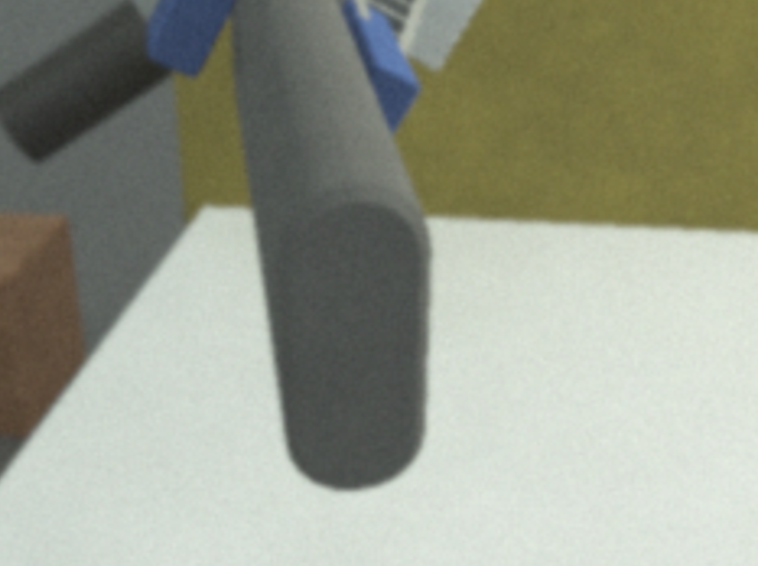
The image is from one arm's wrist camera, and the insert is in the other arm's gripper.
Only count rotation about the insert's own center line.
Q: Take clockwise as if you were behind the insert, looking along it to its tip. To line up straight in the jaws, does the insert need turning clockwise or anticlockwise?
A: Anticlockwise
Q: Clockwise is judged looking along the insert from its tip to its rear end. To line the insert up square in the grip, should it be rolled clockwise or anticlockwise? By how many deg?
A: 30° clockwise
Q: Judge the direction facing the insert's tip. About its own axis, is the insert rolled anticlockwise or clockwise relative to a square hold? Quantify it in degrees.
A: 30° anticlockwise
